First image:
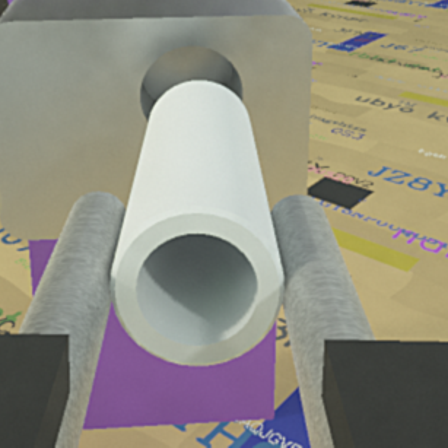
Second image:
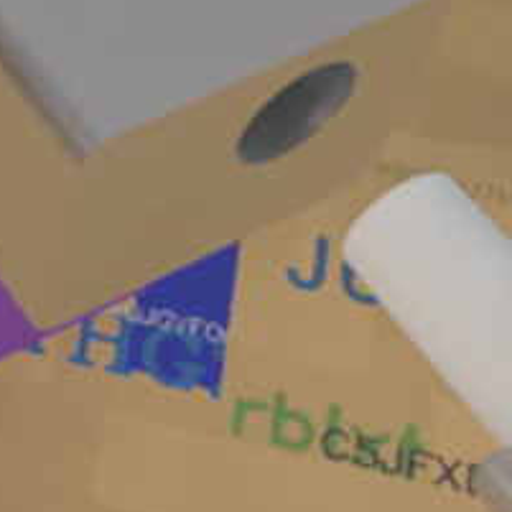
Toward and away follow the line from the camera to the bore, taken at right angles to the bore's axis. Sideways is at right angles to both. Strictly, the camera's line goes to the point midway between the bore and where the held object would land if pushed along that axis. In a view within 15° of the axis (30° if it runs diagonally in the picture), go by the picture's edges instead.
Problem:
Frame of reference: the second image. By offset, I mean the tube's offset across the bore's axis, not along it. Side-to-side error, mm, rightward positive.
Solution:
0.9 mm

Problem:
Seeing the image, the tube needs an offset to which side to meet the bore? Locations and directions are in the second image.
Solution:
The left

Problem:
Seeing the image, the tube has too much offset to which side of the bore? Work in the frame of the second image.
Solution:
The right

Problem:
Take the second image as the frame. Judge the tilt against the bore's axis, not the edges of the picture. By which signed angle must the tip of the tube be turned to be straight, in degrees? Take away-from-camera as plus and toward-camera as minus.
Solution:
-7.0°

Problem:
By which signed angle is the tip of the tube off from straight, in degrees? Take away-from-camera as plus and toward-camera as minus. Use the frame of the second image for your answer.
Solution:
+7.0°

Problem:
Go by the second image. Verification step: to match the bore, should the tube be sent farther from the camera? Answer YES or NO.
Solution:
YES

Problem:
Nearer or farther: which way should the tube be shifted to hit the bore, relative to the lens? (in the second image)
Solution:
Farther

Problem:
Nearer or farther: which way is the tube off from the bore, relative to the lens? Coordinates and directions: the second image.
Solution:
Nearer
